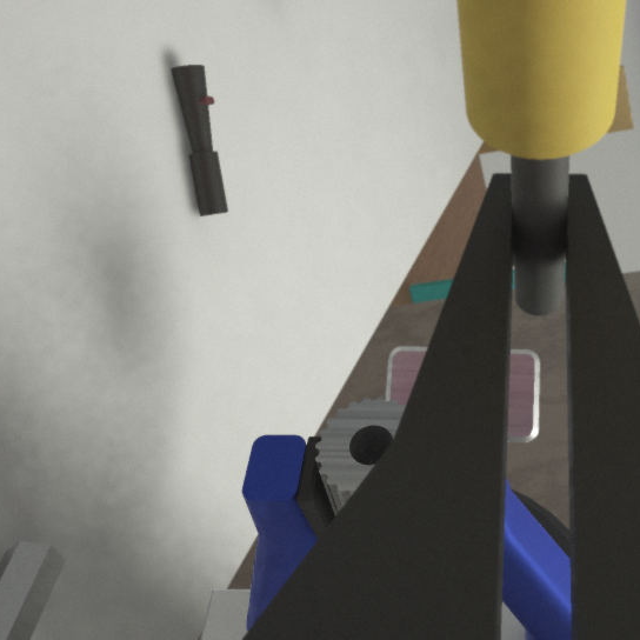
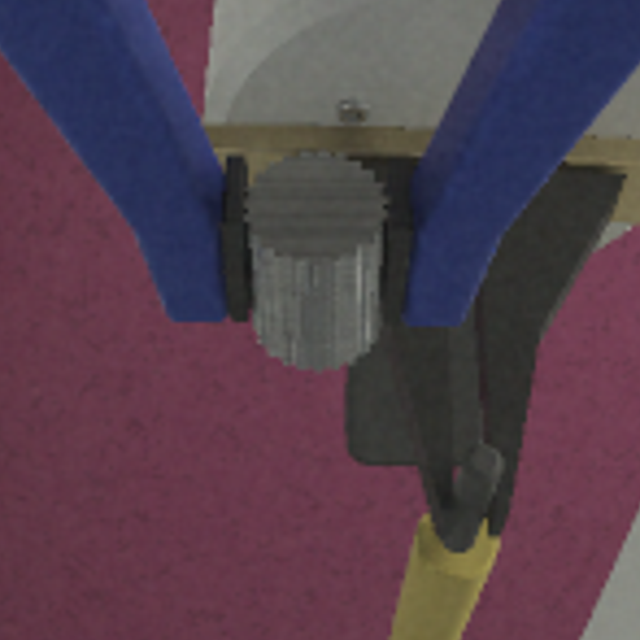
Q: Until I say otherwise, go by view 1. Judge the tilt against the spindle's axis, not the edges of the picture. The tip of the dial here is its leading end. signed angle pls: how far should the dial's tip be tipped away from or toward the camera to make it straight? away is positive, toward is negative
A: -2.3°

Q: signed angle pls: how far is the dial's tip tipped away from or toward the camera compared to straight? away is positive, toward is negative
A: +2.3°

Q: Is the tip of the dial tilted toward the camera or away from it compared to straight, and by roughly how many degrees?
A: Away from the camera, 2.3°

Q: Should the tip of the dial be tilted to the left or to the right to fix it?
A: The tip should be tilted to the left.

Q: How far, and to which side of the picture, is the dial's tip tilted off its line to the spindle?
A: 1.9° to the right

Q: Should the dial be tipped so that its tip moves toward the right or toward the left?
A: Its tip should move toward the left.

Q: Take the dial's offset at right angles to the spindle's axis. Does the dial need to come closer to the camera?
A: No.

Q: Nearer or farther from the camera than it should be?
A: nearer

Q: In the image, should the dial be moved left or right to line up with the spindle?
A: Right
